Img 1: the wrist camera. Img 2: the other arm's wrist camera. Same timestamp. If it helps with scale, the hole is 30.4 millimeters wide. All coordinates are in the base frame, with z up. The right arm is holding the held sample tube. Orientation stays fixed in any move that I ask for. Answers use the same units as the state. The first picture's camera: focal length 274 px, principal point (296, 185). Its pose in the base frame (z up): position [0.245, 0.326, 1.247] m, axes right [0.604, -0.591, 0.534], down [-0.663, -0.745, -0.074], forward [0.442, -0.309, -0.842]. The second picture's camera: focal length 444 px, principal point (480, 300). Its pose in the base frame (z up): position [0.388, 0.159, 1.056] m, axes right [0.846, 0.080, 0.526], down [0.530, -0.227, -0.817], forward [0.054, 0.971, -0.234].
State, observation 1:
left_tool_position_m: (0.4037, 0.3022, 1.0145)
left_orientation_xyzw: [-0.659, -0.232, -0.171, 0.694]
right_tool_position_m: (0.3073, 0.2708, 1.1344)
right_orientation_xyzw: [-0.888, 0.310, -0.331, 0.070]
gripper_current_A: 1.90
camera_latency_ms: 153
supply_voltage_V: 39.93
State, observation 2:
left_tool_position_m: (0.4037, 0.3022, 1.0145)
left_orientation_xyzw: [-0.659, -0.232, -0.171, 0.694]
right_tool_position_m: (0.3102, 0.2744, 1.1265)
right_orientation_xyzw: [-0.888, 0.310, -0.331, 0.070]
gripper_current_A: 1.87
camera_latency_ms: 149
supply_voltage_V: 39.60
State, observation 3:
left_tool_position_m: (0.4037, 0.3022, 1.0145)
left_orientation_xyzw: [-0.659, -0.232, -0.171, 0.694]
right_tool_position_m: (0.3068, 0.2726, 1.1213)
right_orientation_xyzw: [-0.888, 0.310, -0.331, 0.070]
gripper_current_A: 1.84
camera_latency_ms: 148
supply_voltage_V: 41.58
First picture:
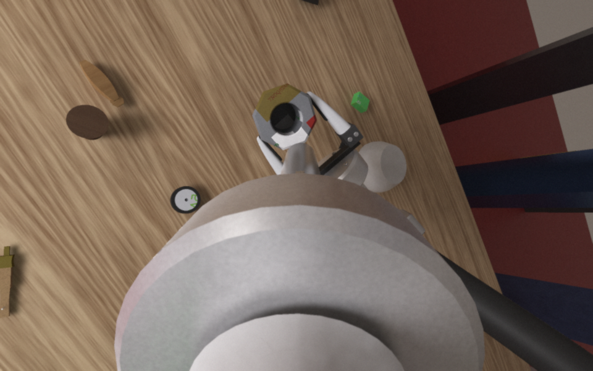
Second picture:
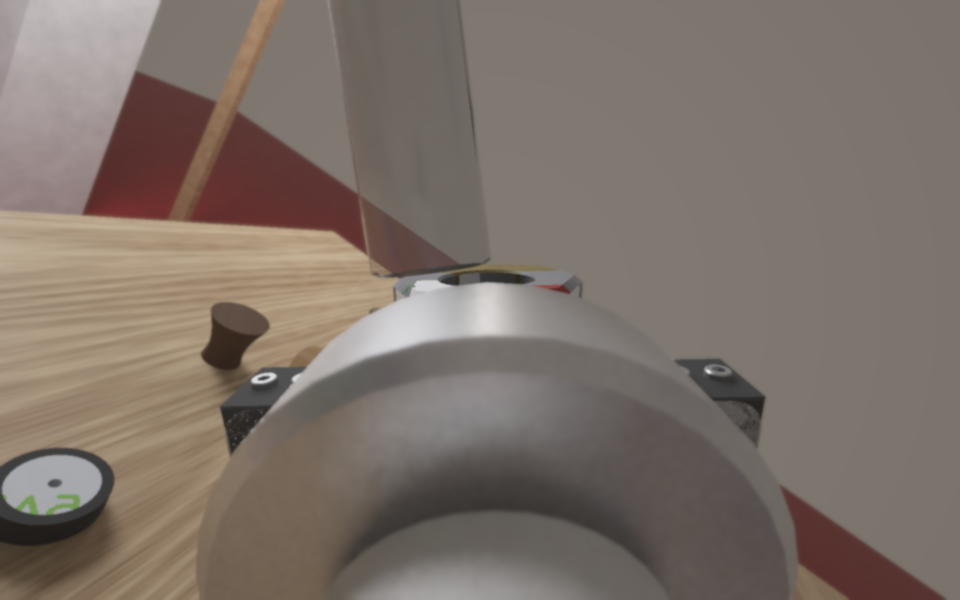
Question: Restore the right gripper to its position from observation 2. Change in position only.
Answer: (0.0034, 0.0018, 0.0052)

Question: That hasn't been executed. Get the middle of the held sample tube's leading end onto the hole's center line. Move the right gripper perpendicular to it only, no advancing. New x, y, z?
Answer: (0.3159, 0.3080, 1.1273)

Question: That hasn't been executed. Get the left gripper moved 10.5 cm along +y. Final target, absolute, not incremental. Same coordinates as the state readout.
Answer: (0.4037, 0.4072, 1.0145)
